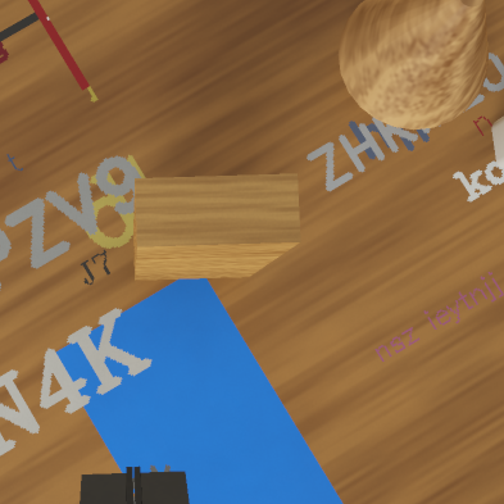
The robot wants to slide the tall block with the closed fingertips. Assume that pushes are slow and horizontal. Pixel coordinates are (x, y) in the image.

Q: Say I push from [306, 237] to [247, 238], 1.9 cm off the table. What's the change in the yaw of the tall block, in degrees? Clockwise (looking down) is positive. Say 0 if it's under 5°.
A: 0
